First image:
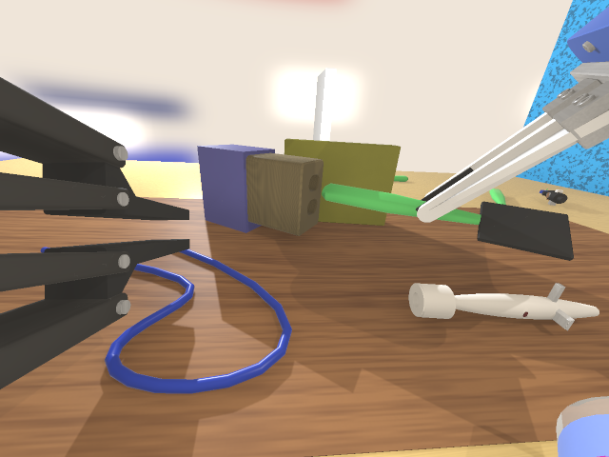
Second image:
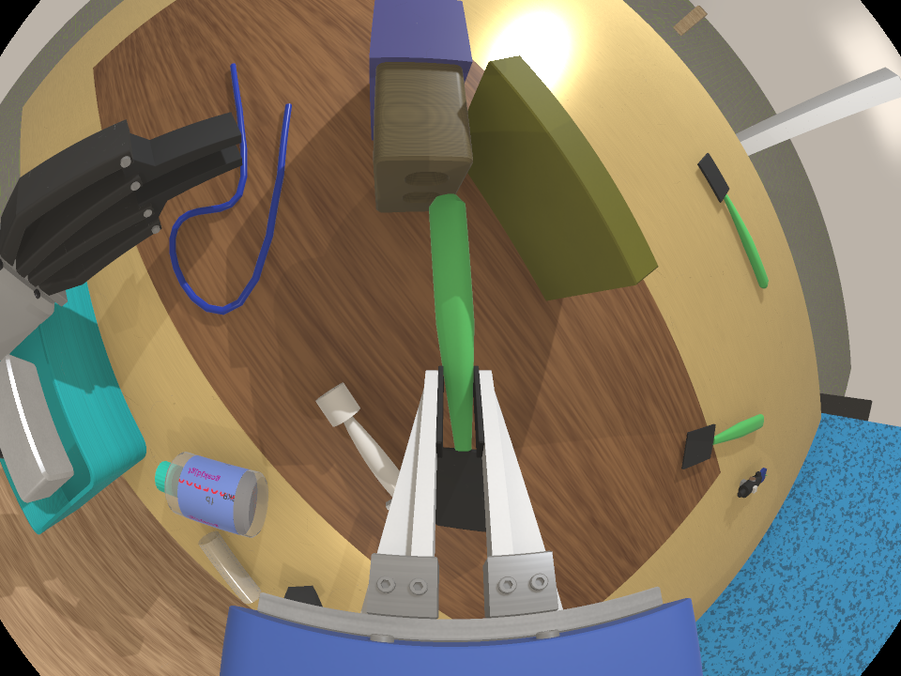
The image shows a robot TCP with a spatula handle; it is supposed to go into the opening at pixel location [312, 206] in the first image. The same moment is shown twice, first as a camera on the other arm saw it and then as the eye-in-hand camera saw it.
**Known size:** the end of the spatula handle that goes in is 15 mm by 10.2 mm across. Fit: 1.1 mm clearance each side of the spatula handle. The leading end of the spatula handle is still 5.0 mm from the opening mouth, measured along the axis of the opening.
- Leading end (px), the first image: [324, 191]
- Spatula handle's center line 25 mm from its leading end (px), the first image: [355, 196]
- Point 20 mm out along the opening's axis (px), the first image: [336, 212]
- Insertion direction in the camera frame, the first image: [-0.87, -0.24, 0.43]
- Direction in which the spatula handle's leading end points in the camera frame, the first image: [-0.87, -0.24, 0.43]
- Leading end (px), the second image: [446, 197]
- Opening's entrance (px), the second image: [421, 197]
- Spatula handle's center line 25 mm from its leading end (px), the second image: [450, 256]
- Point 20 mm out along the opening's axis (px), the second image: [423, 240]
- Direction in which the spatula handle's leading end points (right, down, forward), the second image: [-0.07, -1.00, -0.03]
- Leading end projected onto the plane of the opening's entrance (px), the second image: [445, 186]
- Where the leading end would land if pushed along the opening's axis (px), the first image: [318, 189]
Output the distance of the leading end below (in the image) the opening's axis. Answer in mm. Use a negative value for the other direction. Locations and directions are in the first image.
-13.9
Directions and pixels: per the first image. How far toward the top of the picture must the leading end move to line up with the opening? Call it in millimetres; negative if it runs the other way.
-13.9
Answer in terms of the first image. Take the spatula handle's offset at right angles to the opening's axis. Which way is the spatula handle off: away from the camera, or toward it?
away
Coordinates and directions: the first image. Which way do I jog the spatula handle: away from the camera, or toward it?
toward
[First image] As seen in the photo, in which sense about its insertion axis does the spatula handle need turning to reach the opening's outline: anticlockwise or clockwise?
clockwise
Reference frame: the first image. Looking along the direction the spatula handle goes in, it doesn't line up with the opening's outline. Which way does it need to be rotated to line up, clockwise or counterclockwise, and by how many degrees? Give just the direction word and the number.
clockwise 31
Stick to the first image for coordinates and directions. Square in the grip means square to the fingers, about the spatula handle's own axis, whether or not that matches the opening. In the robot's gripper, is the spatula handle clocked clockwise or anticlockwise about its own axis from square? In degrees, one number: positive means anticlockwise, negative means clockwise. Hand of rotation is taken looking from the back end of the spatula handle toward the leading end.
21
